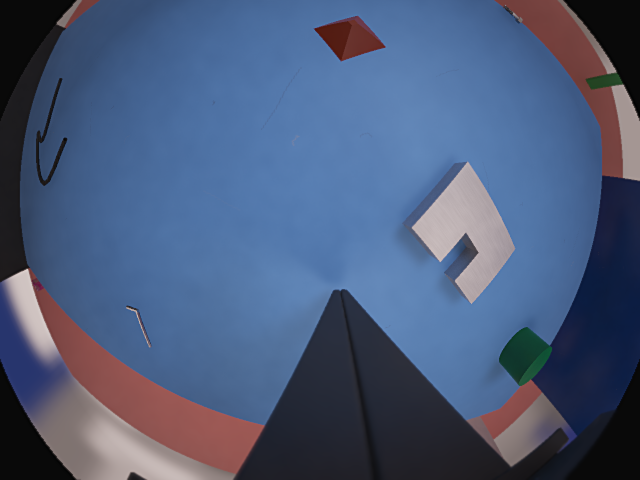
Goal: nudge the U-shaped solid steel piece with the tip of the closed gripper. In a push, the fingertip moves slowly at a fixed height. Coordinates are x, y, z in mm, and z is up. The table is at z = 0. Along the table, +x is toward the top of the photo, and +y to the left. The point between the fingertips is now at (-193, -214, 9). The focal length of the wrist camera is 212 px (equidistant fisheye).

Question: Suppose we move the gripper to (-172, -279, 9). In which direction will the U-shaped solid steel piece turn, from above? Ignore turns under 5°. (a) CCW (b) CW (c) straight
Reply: c
